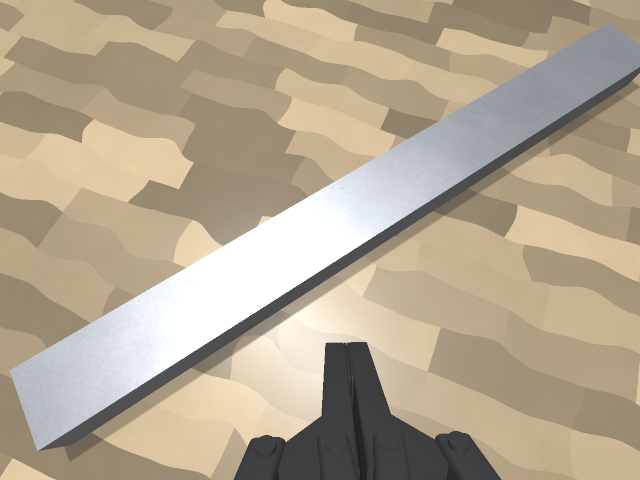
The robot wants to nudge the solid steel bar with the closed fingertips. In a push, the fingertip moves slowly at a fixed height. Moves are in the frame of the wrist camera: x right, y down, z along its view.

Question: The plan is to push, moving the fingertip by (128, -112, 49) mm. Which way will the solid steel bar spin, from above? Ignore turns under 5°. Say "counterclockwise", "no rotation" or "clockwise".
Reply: no rotation
